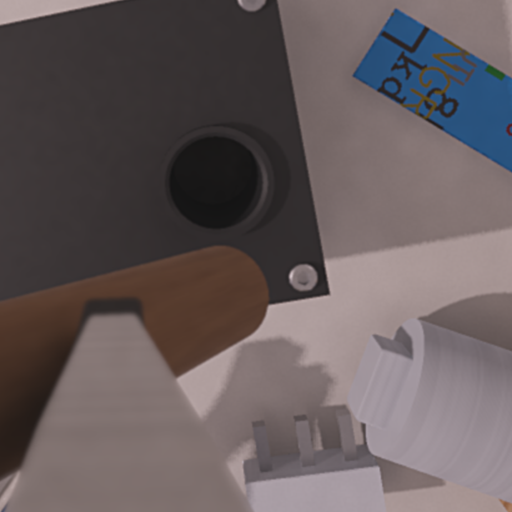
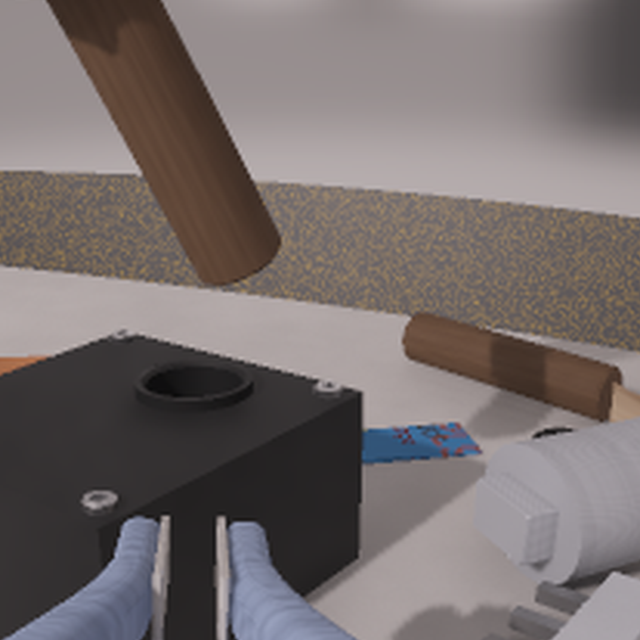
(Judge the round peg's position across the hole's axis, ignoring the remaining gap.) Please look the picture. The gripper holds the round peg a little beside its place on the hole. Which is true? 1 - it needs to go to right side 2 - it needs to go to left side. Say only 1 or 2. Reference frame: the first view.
2
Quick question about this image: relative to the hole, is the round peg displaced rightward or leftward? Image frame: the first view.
It's displaced rightward.
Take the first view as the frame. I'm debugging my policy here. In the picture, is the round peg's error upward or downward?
Downward
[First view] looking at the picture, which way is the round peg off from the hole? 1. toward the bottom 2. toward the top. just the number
1
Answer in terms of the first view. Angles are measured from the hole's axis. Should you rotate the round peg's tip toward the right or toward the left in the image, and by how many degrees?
Toward the left, 25.5°
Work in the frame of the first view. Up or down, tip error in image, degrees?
Down 5.1°
